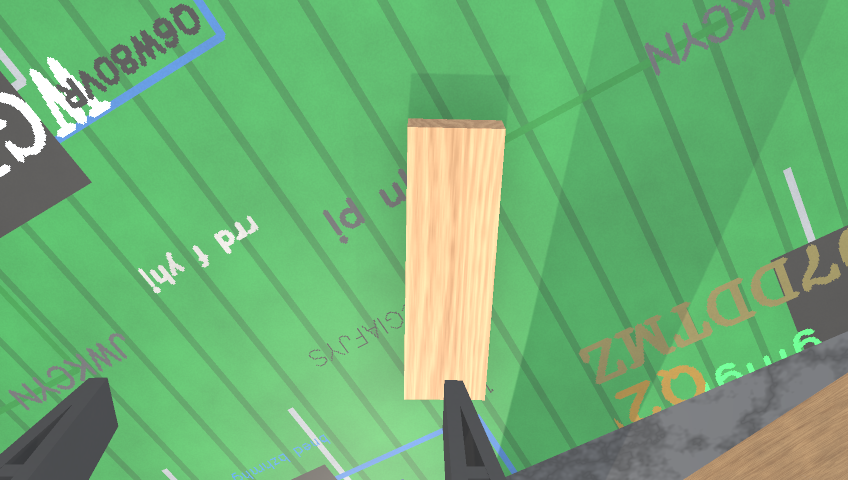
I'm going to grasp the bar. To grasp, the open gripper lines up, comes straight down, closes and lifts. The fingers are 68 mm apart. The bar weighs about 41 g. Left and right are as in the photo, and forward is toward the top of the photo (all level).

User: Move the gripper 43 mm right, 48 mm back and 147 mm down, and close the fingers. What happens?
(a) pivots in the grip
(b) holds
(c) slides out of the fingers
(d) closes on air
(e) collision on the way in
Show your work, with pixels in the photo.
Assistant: Open fingertips: (371, 274) and (525, 276)
Their height above the table: 8 mm
Way in: clear.
The fingers overlap it by 5 mm from their tips.
Width at the pads: 38 mm
Once gripped, the pads press on it head-on.
Weight: about 41 g
Center of mass: (449, 269), 2 mm horizontally from the middle of where it's gripped
The pads can hold that.
Answer: b
